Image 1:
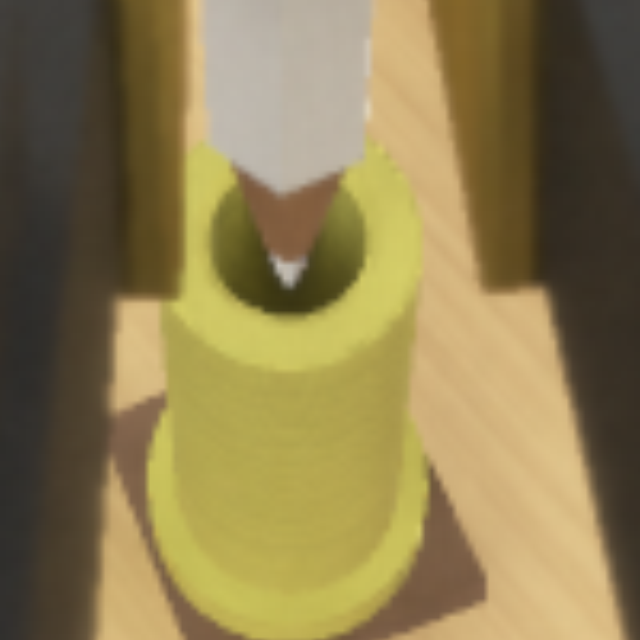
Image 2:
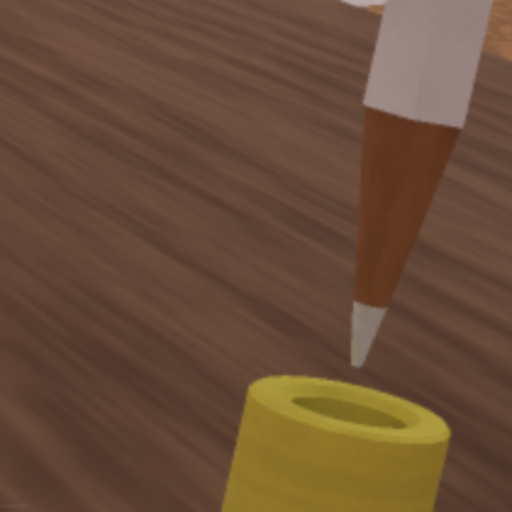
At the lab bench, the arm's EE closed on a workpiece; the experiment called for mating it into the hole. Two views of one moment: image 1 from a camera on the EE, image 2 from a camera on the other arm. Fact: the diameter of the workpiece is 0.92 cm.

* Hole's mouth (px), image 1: x=288, y=233
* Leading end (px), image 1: x=288, y=276
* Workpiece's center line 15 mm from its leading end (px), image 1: x=289, y=160
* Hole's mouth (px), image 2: x=350, y=405
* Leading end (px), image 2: x=356, y=365
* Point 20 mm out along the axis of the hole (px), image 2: x=407, y=159
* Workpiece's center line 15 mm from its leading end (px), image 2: x=398, y=183
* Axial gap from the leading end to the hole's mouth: 2.5 mm
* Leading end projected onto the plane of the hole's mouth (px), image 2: x=349, y=394
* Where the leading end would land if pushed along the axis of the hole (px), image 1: x=288, y=294

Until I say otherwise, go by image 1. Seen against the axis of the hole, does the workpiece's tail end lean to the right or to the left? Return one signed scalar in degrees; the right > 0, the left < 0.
0

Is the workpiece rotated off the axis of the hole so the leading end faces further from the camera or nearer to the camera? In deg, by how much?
0°

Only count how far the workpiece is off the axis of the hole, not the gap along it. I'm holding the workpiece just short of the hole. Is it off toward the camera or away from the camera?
It's off toward the camera.

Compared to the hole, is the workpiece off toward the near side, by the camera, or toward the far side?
Toward the near side, 3.8 mm.
